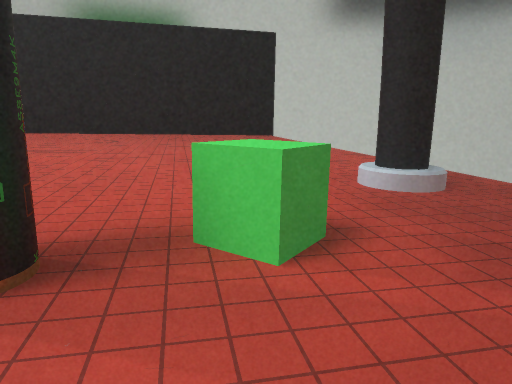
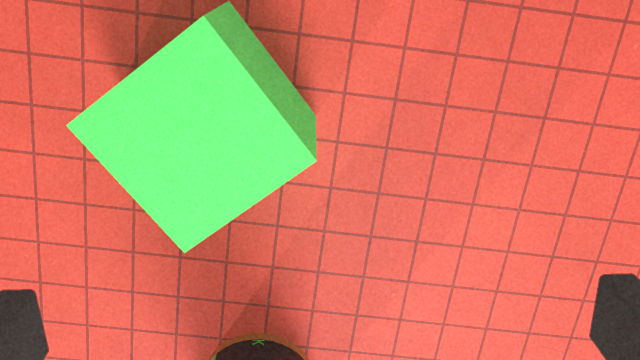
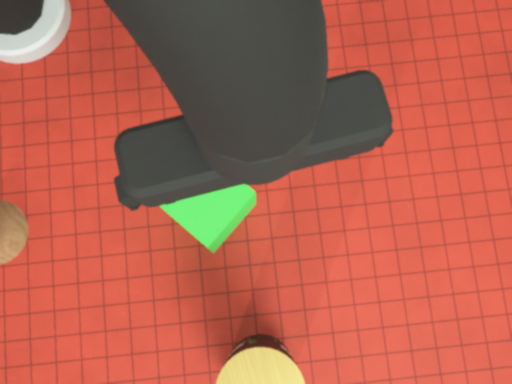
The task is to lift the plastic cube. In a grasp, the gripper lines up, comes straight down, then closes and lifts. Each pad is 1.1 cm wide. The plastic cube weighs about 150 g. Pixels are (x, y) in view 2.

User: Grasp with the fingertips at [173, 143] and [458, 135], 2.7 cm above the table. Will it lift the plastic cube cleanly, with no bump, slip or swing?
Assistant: No
